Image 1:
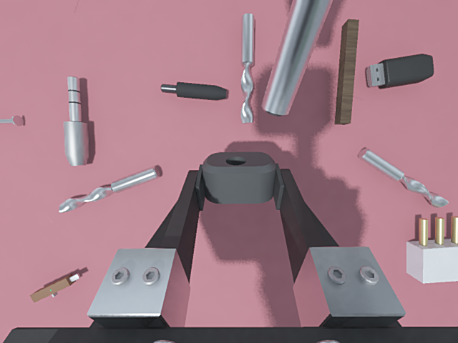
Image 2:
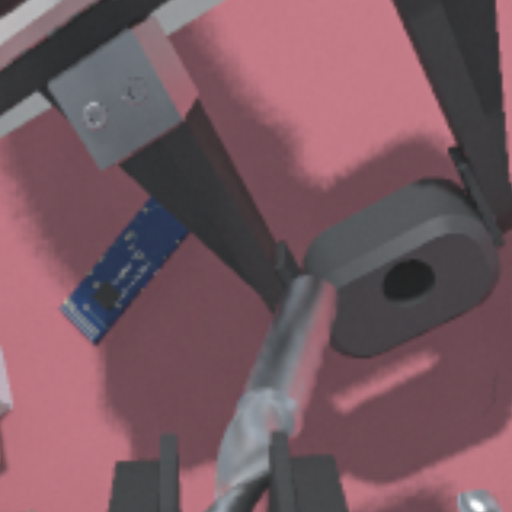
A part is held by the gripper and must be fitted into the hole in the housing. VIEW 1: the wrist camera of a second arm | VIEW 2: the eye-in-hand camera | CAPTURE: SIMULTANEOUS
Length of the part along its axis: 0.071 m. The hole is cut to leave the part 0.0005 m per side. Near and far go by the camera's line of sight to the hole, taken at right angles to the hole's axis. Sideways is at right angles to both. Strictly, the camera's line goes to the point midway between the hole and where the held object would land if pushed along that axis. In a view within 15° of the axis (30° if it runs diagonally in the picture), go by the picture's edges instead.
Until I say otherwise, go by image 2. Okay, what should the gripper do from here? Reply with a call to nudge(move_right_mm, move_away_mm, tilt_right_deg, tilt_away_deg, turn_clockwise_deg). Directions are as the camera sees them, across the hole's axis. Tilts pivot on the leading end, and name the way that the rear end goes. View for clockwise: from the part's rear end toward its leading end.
nudge(15.8, 19.4, 15, 6, 0)
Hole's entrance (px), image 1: [236, 160]
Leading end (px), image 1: [273, 111]
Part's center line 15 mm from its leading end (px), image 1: [292, 58]
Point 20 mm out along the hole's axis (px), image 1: [235, 118]
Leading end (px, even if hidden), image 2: [311, 299]
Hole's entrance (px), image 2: [408, 283]
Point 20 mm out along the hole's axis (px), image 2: [431, 342]
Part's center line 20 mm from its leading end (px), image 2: [285, 370]
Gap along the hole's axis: 27.0 mm
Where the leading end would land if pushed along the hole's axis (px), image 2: [295, 220]
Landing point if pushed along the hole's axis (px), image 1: [268, 185]
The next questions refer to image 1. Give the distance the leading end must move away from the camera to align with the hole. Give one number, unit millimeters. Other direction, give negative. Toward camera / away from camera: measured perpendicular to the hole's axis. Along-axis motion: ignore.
+21.0
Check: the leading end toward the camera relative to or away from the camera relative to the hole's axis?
Toward
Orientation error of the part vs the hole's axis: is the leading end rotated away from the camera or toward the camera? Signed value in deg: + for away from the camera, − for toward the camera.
+8
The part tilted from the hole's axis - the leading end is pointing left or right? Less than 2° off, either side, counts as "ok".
Left
